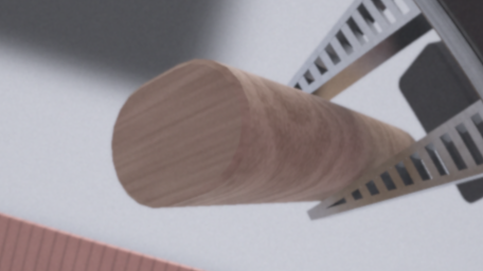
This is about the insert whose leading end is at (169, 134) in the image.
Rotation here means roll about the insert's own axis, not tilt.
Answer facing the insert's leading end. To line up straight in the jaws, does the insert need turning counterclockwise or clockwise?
Counterclockwise
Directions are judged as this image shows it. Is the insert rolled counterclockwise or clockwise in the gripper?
Clockwise
